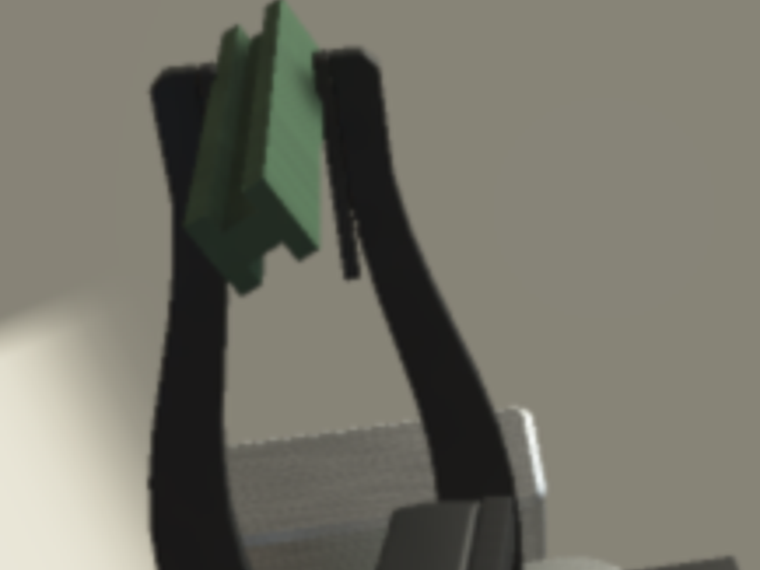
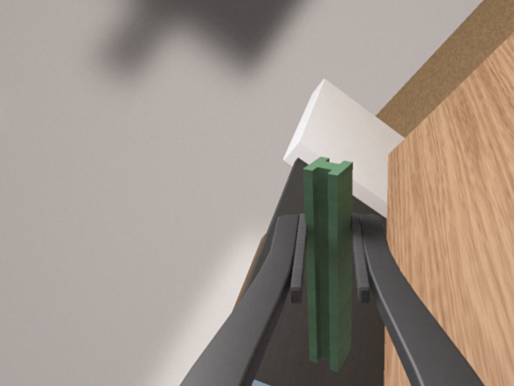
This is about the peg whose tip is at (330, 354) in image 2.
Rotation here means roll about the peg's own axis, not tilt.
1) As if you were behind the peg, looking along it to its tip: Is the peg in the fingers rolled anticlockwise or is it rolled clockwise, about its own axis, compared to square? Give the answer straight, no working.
clockwise
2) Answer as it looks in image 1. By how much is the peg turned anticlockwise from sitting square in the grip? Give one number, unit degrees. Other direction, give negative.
+27
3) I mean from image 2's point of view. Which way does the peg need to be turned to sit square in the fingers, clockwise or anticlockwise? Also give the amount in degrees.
27 degrees anticlockwise
